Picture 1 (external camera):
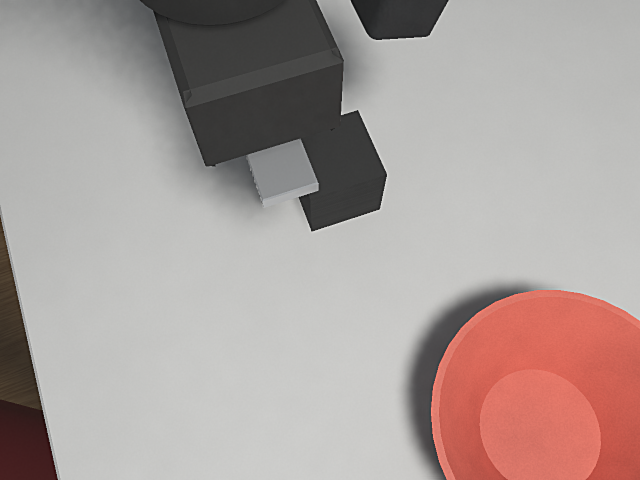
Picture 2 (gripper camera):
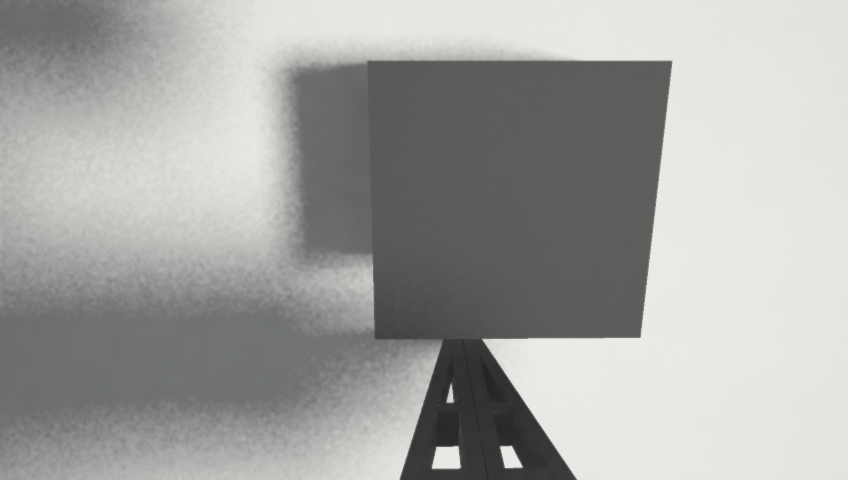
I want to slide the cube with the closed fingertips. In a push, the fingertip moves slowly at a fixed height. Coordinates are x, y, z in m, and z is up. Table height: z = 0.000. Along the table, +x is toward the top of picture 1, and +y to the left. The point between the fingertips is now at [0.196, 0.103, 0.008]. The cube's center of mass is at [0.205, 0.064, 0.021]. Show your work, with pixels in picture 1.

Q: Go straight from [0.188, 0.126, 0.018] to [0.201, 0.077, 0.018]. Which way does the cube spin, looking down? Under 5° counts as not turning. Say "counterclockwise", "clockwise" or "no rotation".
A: Center of mass: [334, 172]
Path: [221, 203] to [309, 181]
The line of the push goes through the center of mass.
That leaves almost no lever to turn it.
Answer: no rotation
